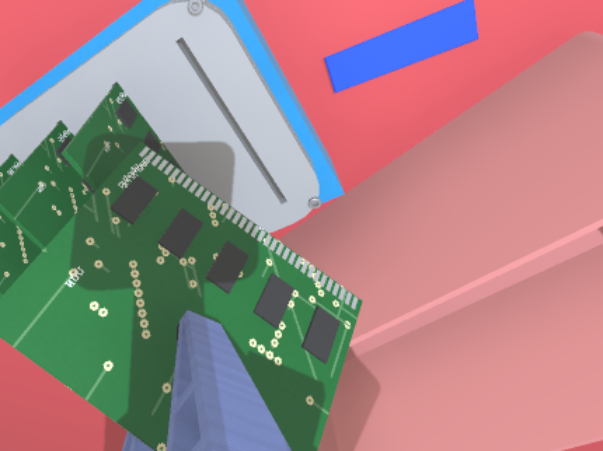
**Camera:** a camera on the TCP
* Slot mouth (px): (236, 129)
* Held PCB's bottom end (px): (249, 221)
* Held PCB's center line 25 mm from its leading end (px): (207, 298)
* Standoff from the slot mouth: 4.6 cm
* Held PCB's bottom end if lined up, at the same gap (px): (236, 202)
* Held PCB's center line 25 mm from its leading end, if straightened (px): (252, 291)

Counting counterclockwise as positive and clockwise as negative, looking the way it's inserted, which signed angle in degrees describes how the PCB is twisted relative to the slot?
29°

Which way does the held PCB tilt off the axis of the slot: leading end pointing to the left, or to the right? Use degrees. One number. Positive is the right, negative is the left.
25

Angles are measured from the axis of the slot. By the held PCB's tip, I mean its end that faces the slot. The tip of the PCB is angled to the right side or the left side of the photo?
It is angled to the right side.

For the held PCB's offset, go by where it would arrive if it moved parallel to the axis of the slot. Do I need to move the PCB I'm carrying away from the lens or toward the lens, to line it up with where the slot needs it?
I need to move it toward the lens.

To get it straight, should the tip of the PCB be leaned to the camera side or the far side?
Lean it 15° to the far side.

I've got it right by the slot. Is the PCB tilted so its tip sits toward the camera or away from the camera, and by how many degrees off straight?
Tip toward the camera, 15°
